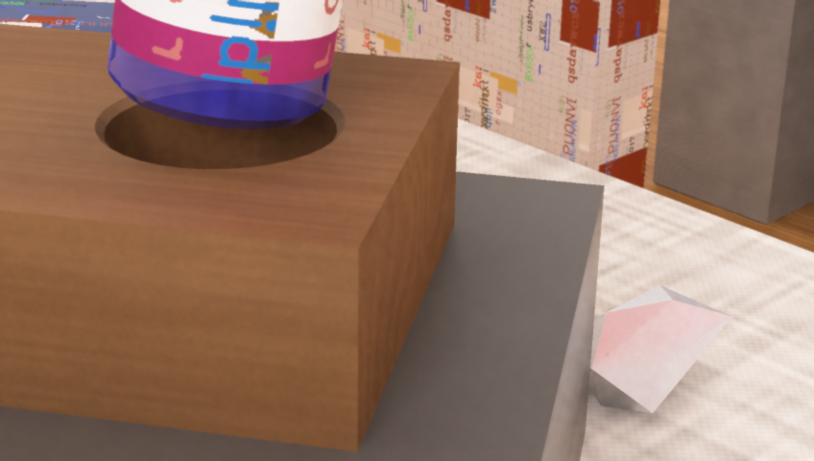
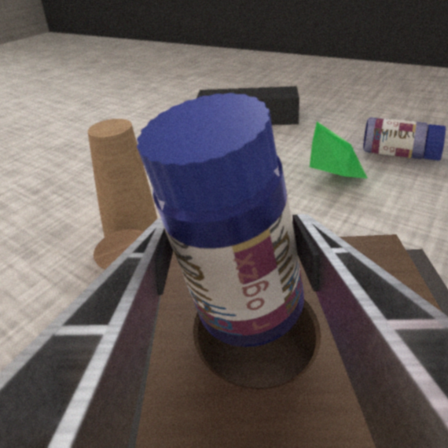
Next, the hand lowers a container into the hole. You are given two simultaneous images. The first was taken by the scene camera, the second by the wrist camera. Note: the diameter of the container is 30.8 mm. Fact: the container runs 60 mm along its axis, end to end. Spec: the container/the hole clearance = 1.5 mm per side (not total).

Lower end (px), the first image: (216,95)
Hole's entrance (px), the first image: (221,121)
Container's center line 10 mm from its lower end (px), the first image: (225,27)
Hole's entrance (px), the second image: (255,326)
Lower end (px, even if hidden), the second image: (250,300)
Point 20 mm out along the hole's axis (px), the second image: (253,275)
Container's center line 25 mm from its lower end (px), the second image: (233,239)
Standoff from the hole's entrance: 6 mm
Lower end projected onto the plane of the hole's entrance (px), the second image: (251,313)
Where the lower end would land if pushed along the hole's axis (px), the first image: (217,132)
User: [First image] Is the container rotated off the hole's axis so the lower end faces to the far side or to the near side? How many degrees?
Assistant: Near side, 2°
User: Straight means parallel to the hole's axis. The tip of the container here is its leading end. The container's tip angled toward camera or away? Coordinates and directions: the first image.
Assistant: toward
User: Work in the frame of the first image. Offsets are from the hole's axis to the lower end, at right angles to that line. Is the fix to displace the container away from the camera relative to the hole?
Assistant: Yes
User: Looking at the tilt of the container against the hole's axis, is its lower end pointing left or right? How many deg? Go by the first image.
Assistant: Left, 9°
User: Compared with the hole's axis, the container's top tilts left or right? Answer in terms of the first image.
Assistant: Right
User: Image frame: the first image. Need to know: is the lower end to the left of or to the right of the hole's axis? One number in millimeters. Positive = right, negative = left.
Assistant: -1
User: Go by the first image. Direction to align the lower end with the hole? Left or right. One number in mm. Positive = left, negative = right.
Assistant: -1
